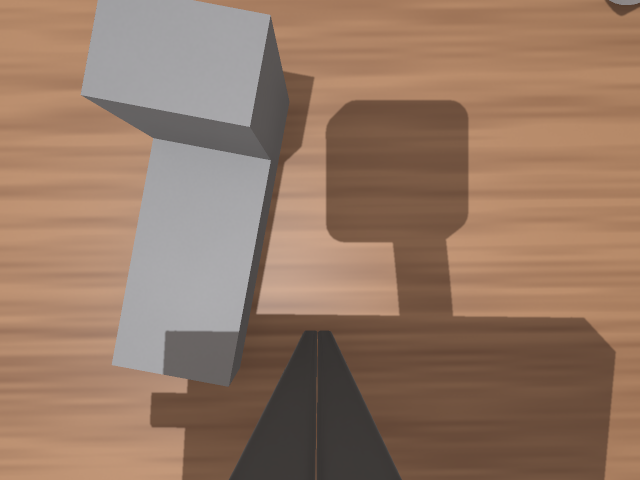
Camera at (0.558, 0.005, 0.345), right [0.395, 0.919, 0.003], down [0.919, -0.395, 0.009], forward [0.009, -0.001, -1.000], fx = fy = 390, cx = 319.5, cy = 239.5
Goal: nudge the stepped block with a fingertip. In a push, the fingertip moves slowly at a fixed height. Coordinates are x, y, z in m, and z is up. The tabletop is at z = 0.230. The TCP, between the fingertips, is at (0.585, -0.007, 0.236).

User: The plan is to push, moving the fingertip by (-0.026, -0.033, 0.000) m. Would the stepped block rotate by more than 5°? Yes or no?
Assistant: Yes

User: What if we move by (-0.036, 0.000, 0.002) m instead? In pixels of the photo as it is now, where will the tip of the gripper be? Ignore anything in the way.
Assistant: (265, 223)

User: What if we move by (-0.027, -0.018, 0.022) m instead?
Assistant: (194, 287)
